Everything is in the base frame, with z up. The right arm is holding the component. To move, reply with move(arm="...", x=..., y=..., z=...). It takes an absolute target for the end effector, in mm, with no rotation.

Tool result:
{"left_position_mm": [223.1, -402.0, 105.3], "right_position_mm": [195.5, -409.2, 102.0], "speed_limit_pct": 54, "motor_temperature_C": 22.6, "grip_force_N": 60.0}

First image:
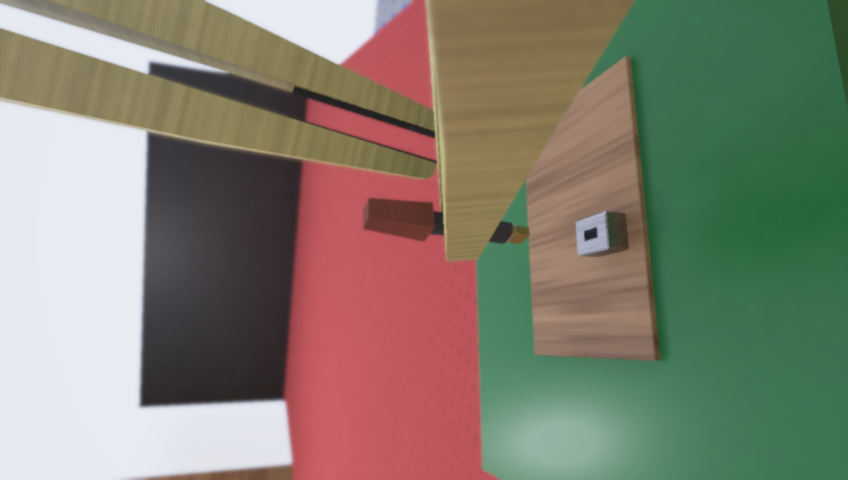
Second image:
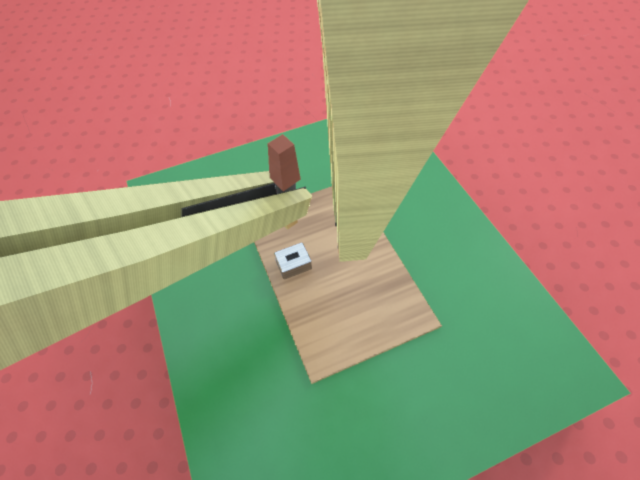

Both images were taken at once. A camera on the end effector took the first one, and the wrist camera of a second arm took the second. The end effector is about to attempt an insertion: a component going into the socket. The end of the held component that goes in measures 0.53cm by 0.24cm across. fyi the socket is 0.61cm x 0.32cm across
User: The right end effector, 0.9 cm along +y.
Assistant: move(arm="right", x=195.5, y=-400.2, z=102.0)
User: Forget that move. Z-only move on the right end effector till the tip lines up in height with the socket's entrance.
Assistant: move(arm="right", x=195.5, y=-409.2, z=80.8)
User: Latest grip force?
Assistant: 60.0 N
